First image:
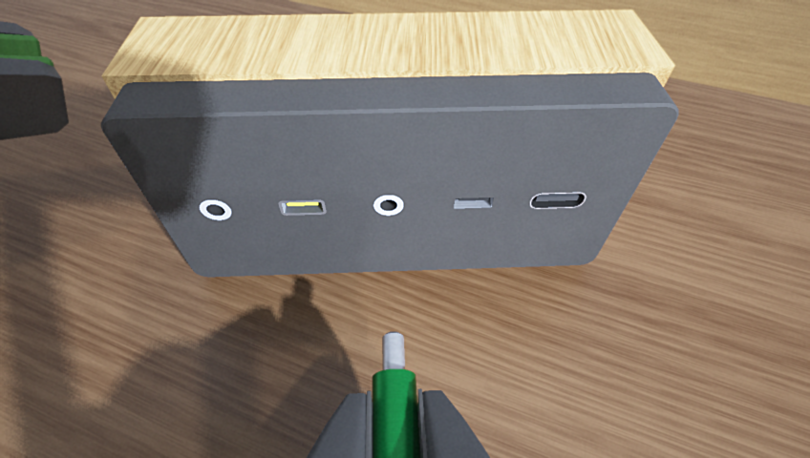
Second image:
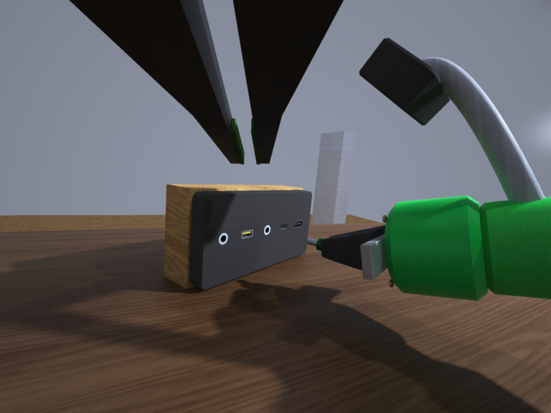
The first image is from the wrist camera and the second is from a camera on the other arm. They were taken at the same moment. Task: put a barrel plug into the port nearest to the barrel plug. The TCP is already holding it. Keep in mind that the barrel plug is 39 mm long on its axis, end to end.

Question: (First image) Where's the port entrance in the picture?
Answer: (388, 205)

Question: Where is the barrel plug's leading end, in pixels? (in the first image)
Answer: (392, 334)

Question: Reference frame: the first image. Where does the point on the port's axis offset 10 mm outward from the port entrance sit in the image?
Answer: (389, 229)

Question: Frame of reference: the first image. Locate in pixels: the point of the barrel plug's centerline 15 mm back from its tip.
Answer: (394, 393)

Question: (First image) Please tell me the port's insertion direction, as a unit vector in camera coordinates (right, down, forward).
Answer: [-0.04, -0.78, 0.63]

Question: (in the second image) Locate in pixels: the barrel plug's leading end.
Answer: (307, 240)

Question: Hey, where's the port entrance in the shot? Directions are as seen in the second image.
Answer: (267, 230)

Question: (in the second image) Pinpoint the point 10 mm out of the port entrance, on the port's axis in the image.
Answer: (275, 232)

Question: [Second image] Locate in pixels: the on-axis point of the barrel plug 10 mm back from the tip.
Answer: (318, 243)

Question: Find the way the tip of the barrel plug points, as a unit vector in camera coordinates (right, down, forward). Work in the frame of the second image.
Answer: [-0.79, -0.16, 0.60]

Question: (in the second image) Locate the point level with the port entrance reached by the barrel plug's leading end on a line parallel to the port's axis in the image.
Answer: (267, 230)

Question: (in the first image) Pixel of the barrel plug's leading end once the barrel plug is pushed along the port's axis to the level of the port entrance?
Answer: (388, 205)
